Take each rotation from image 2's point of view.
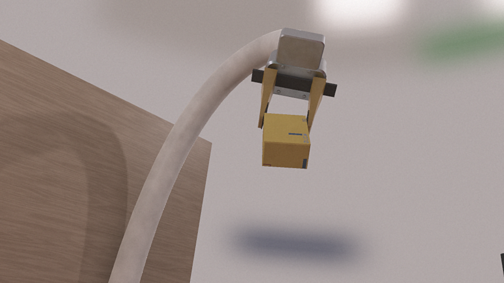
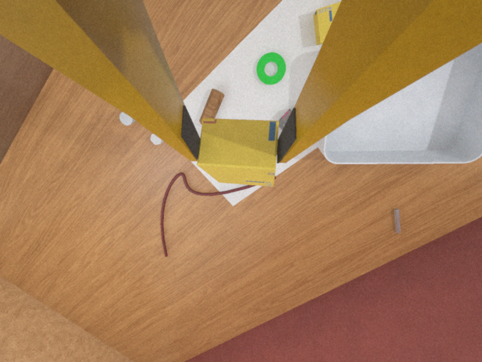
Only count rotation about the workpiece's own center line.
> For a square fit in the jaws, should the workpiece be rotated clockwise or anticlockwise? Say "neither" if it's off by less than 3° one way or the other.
Anticlockwise
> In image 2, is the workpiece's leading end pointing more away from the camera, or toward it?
Away
